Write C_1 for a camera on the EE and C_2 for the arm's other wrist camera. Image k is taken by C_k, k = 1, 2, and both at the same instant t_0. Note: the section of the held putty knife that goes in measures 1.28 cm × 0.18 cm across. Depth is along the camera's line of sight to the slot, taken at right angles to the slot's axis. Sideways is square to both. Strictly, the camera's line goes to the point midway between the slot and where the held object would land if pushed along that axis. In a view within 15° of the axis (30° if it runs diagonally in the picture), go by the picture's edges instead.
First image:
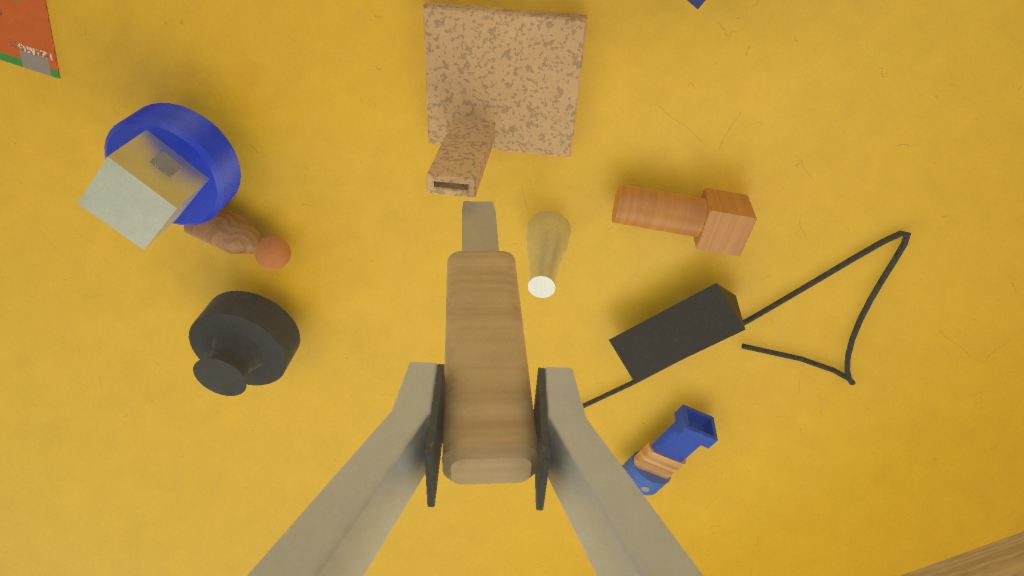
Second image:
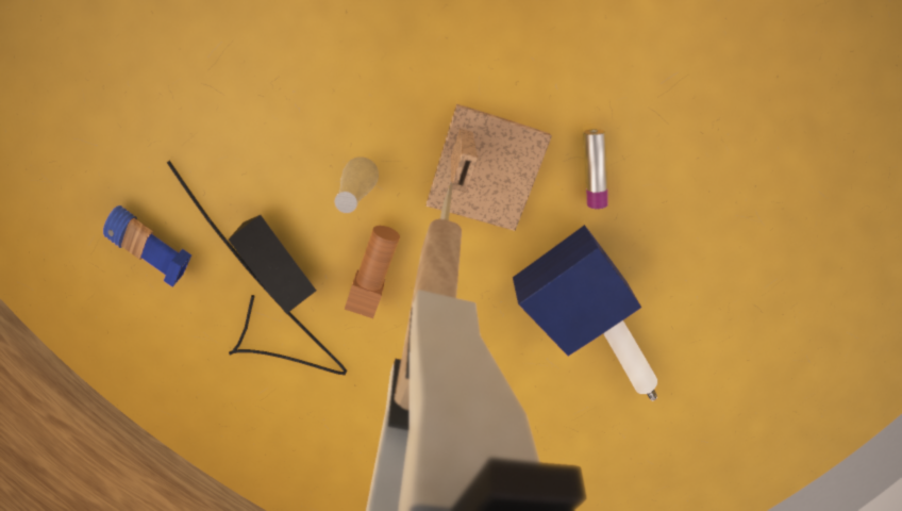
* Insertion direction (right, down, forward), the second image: [0.01, -0.49, 0.87]
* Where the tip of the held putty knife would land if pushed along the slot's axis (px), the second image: (448, 190)
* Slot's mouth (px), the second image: (464, 173)
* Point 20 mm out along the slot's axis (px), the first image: (440, 213)
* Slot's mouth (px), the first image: (450, 186)

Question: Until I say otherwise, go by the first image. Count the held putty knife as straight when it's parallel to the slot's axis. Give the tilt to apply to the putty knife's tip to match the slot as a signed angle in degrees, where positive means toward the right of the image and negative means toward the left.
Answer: +10°

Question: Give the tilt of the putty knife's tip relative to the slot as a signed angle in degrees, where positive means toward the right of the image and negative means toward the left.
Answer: -10°

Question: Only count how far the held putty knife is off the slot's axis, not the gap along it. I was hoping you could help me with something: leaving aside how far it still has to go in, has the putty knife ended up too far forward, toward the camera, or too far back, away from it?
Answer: back

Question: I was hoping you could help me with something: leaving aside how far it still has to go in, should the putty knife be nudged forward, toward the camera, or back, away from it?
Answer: forward
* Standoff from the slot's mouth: 1.2 mm
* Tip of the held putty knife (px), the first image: (478, 202)

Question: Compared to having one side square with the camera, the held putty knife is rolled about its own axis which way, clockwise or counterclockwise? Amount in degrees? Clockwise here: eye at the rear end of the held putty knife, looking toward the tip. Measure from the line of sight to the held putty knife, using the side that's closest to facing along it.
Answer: 3° clockwise
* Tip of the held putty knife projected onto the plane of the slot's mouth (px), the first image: (478, 200)
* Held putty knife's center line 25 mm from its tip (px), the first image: (480, 238)
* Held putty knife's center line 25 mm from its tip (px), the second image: (444, 219)
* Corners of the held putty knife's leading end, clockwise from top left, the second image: (450, 181), (452, 182), (445, 200), (444, 200)
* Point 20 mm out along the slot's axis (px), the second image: (465, 187)
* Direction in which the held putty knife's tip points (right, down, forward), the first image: [-0.07, -0.63, 0.77]
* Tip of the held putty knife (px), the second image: (448, 191)
